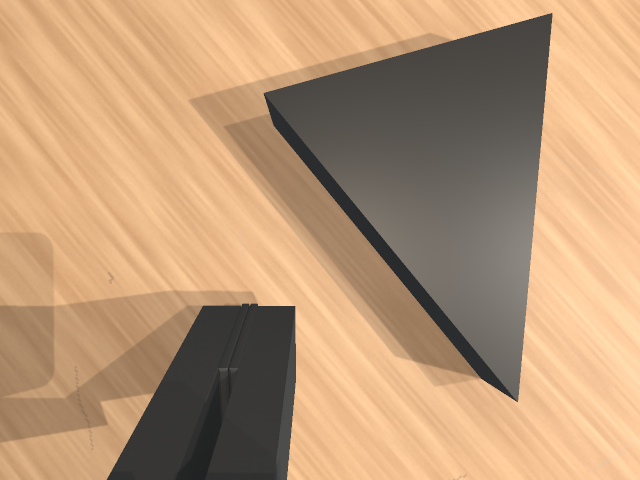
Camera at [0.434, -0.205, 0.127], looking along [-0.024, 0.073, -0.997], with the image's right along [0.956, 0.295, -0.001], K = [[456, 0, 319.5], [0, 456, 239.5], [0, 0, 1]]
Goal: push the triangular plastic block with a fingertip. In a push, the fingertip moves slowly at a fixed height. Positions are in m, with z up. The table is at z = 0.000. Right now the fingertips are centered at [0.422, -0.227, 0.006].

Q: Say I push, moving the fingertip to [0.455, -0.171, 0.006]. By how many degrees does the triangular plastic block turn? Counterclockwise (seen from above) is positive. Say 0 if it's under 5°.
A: 0

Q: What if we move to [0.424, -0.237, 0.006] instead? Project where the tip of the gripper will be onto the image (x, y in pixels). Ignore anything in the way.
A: [247, 381]

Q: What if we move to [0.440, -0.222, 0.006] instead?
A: [324, 342]

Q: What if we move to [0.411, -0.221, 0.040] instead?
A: [178, 318]
